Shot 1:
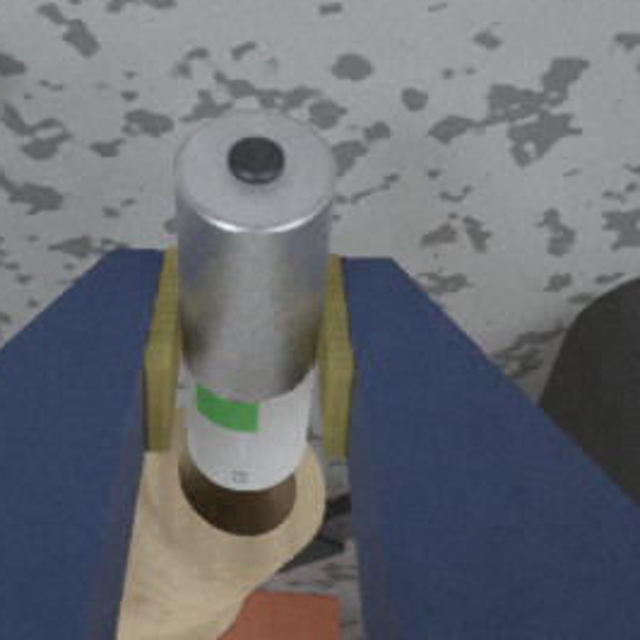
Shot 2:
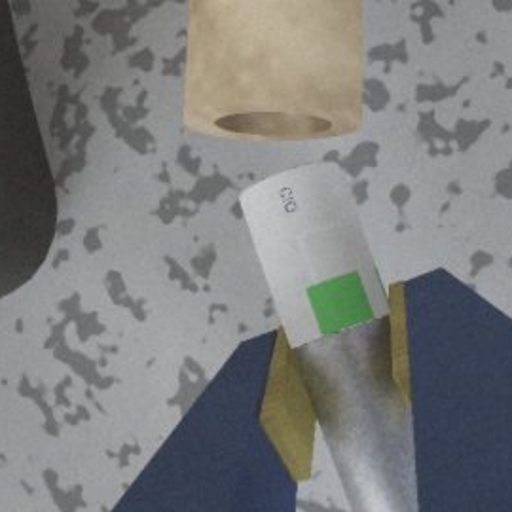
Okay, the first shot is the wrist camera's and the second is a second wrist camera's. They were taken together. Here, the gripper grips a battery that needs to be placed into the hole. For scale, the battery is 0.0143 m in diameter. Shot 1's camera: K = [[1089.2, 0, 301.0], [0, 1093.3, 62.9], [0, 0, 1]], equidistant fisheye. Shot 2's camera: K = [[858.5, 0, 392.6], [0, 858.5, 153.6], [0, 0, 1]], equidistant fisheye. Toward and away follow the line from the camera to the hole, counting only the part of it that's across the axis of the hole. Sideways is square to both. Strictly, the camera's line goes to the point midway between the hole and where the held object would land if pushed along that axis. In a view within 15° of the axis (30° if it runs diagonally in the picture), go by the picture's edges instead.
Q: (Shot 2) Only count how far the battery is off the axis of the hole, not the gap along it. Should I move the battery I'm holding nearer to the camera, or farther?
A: I should move it nearer.
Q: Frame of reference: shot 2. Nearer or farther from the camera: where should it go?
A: nearer
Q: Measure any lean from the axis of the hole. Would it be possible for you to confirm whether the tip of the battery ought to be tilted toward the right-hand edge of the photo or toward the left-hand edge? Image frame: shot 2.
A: It ought to be tilted toward the right-hand edge.
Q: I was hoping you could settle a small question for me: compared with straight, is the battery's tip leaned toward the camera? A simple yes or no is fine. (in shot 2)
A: No
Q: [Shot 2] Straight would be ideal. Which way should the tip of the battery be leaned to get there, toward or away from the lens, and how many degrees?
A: Toward the lens, 6°
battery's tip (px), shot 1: (246, 439)
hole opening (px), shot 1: (238, 478)
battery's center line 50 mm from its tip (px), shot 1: (256, 165)
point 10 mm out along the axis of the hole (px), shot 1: (267, 445)
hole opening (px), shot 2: (273, 124)
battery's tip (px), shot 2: (288, 180)
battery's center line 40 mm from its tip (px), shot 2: (391, 461)
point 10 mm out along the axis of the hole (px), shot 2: (272, 198)
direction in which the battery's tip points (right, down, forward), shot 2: [-0.35, -0.91, 0.21]
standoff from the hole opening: 7.4 mm
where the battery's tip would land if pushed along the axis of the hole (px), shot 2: (289, 126)
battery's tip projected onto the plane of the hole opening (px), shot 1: (225, 464)
